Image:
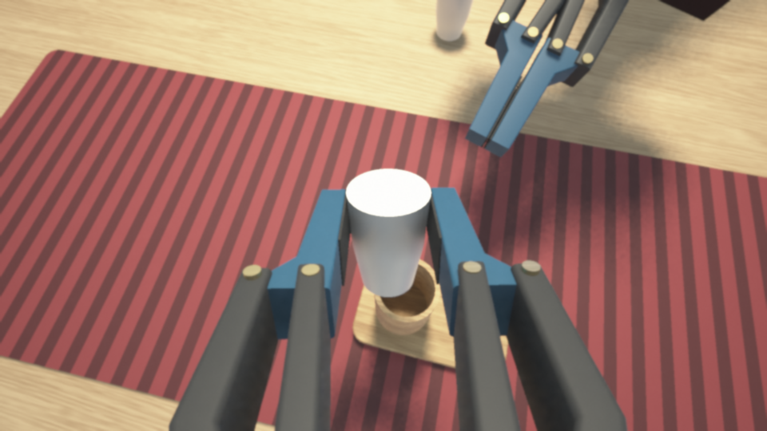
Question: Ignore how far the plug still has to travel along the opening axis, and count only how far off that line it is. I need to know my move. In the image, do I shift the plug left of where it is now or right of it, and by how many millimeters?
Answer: Right of it, 10 mm
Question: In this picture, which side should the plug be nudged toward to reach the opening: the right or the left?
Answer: It should be nudged toward the right.
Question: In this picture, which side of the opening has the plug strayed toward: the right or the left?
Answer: It has strayed toward the left.
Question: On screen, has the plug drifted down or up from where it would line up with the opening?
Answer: Down
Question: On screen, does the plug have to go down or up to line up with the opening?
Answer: Up
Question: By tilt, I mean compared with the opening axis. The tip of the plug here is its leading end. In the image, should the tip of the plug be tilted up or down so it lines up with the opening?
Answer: up
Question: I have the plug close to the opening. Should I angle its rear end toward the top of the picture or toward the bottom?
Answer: Bottom
